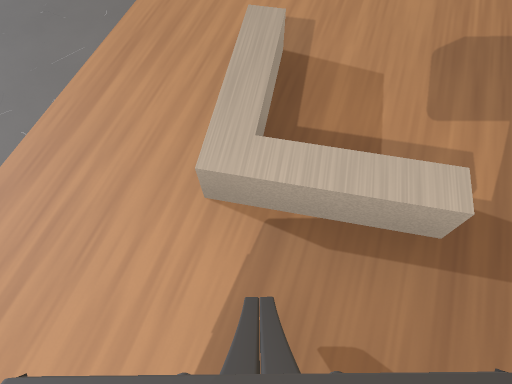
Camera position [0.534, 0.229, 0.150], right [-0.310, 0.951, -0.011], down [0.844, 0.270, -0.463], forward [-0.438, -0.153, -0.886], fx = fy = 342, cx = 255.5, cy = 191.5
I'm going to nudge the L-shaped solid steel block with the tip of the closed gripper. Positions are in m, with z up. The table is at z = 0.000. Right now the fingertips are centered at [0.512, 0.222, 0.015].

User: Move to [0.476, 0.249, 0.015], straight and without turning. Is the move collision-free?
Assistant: Yes.

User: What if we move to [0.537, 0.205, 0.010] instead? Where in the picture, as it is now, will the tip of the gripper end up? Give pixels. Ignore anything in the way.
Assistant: [196, 356]

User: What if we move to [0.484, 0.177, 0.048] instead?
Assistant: [162, 166]

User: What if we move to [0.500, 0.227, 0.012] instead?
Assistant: [280, 278]
